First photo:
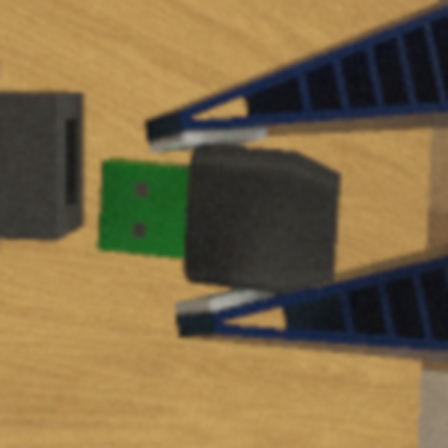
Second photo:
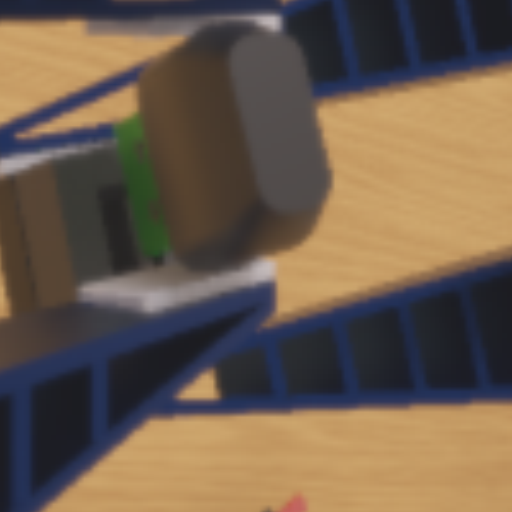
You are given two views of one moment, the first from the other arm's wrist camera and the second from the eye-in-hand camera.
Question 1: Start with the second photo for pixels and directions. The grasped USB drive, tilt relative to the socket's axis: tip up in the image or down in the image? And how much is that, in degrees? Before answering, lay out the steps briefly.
Tip at (151, 186)
30 mm back along its center line: (276, 123)
If it were straight, that would be at (281, 147)
The difference has a component of 24.6 px up in the image
At about 13.57 px/mm, that's 24.6 / 13.57 = 1.8 mm
Its back end leans asin(1.8 / 30) = 3° that way, so its tip points down in the image
=> down, 3°
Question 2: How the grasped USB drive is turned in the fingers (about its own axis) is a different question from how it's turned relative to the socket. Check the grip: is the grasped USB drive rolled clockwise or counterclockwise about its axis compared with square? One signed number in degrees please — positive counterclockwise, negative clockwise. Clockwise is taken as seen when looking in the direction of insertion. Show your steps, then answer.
Across its tip, its midline runs from (136, 120) to (167, 252)
Square in the fingers, that would run from (147, 118) to (156, 254)
So it's rolled about 9° counterclockwise
=> +9
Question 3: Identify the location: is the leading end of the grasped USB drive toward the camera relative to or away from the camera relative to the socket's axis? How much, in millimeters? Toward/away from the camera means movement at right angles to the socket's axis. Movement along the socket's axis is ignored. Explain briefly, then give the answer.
The second photo: tip at (151, 186), socket at (135, 248)
The first photo: tip at (103, 203), socket at (70, 163)
Let g be the gap along the axis, d the offset away from the second photo's camera, and s the offset downward in the second photo
s ≈ -5.0 mm
In the second photo it looks 2.3 mm out along the axis: 0.3 g + 0.95 d + 0.05 s = 2.3
In the first photo it looks 4.5 mm out along the axis: 0.95 g - 0.32 d - 0.04 s = 4.5
Solving: g = 4.9 mm, d = 1.1 mm
=> away, 1.1 mm
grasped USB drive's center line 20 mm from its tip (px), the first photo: (252, 217)
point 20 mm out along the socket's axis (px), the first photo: (216, 167)
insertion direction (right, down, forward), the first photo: [-0.98, 0.00, 0.22]
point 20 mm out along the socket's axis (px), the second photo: (212, 232)
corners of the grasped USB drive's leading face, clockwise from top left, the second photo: (111, 125), (160, 115), (191, 246), (142, 258)
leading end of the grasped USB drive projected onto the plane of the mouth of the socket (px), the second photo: (134, 191)
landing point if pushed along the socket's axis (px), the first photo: (68, 201)
